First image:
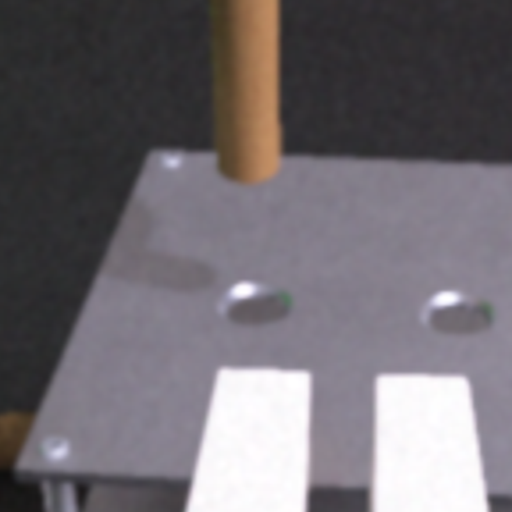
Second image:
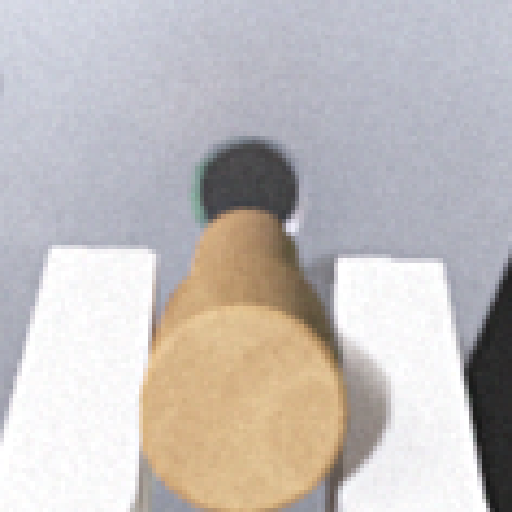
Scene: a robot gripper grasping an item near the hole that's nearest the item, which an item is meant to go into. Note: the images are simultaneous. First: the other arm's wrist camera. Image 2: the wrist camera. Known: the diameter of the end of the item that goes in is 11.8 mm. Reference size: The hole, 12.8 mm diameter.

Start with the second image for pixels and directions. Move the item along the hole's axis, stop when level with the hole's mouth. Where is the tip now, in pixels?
(249,208)

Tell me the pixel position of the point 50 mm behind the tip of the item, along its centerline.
(244,336)

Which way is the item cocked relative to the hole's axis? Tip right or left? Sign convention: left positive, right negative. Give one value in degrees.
0

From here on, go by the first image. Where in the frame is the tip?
(247,170)

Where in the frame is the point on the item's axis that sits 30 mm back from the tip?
(244,31)

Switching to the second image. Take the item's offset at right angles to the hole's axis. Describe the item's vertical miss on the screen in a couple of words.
Too far down

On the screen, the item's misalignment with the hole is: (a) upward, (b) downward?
(b) downward

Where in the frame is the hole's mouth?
(249,194)

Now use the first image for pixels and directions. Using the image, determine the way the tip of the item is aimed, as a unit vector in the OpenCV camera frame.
[-0.04, 0.78, 0.63]

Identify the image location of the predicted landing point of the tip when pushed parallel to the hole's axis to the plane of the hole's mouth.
(253,300)

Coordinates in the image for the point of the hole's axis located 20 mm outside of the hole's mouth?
(251,217)

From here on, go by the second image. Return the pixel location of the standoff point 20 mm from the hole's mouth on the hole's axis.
(247,228)

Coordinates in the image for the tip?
(247,262)

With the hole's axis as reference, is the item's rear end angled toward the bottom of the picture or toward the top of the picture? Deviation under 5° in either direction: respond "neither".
Up

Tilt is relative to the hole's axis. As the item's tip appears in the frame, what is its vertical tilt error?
Tip tilted down

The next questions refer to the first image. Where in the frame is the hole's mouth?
(255,304)
